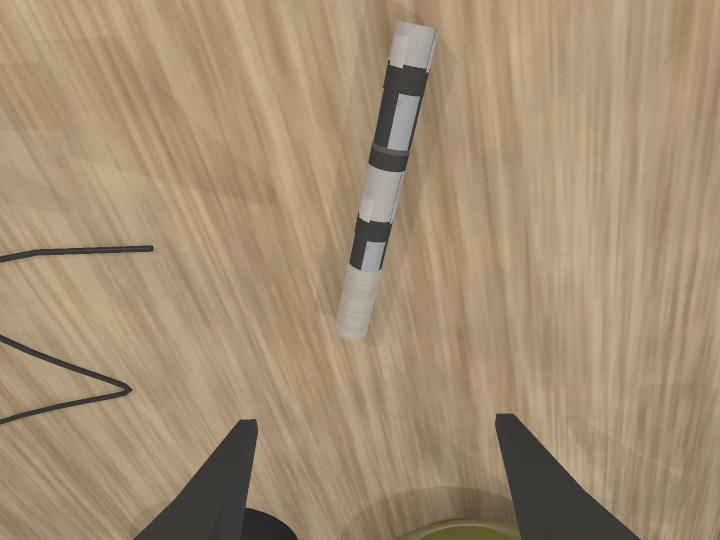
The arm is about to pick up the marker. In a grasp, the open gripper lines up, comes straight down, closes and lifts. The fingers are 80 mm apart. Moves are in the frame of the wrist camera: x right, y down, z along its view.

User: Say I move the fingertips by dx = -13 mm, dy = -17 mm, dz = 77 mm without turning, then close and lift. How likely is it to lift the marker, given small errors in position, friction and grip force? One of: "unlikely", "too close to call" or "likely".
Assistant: unlikely

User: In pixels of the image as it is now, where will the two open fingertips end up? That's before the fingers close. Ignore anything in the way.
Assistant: [266, 339] and [425, 334]

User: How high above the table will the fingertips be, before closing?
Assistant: 12 mm

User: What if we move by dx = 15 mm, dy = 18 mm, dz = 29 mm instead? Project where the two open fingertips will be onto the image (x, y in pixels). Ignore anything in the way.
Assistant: [311, 445] and [512, 441]

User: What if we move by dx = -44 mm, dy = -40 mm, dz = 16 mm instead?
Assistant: [149, 302] and [363, 295]

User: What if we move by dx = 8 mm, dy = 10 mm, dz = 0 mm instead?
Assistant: [281, 454] and [520, 449]

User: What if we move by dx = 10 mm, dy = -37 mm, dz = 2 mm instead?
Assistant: [289, 312] and [524, 305]

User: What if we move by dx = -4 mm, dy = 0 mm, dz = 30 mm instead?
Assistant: [263, 398] and [462, 394]

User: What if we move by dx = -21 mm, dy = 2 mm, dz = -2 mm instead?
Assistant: [192, 433] and [433, 428]

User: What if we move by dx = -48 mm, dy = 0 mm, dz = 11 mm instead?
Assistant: [131, 413] and [352, 408]
